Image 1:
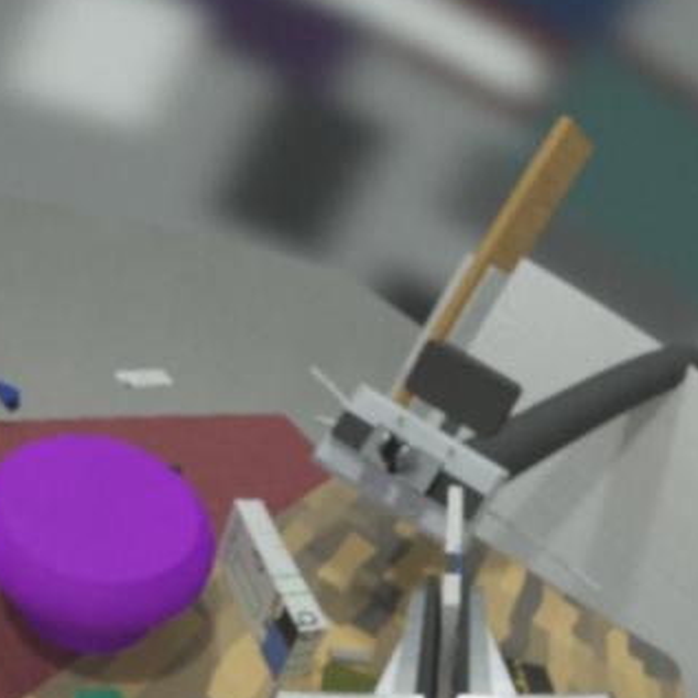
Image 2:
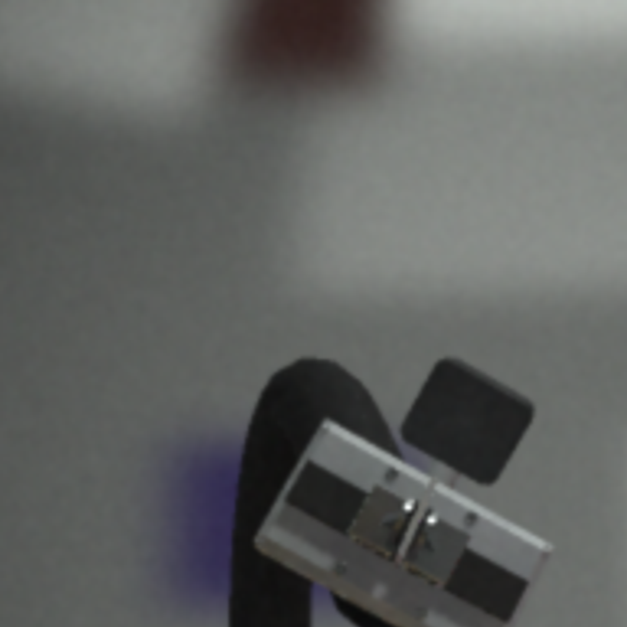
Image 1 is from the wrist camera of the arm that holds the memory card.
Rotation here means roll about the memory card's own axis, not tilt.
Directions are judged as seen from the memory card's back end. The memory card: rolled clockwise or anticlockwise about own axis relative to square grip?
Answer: Clockwise
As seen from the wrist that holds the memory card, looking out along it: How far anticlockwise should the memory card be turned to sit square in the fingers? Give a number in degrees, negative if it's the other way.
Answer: 4.7
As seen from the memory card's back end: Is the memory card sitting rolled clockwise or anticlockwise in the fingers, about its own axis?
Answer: Clockwise
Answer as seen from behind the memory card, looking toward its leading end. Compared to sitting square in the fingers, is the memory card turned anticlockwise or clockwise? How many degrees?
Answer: 4.7° clockwise
